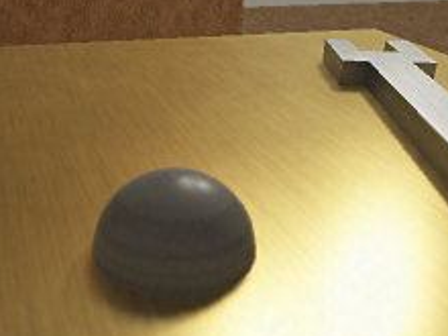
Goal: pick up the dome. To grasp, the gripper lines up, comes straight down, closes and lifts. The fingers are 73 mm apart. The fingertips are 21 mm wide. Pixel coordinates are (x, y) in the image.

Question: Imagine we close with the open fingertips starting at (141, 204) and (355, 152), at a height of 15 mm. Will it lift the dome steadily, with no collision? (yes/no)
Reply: no
